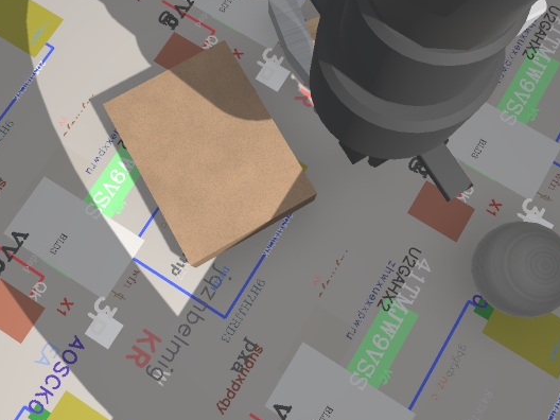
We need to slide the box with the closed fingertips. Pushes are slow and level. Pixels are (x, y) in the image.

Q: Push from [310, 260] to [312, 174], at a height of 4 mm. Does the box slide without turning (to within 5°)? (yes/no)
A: no
